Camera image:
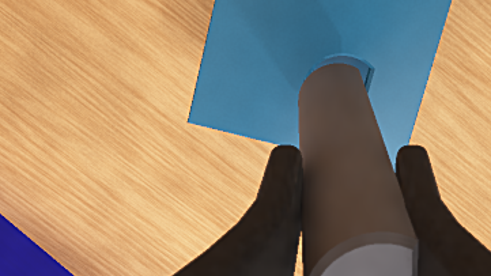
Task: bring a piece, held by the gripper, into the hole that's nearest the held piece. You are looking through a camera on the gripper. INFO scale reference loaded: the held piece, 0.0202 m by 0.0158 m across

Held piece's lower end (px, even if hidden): (336, 98)
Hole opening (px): (342, 92)
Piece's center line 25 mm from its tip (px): (345, 143)
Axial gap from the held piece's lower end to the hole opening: 8.1 mm
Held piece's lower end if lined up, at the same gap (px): (342, 103)
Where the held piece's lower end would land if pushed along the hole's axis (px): (337, 87)
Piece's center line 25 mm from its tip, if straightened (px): (333, 139)
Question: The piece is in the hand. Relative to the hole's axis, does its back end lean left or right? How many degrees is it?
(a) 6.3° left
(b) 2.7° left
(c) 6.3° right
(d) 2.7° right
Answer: c
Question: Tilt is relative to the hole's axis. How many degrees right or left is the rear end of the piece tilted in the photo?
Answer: 6.3° right.
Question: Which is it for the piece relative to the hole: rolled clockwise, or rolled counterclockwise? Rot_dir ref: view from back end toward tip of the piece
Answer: Counterclockwise
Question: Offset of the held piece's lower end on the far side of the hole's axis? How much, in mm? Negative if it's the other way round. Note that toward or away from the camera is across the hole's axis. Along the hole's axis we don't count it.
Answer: -1.2
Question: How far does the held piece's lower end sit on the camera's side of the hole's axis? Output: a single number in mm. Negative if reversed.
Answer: 1.2
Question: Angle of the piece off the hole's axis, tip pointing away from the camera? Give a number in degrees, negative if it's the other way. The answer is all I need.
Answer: -1.9
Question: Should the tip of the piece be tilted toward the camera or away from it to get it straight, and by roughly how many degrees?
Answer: Away from the camera, 1.9°
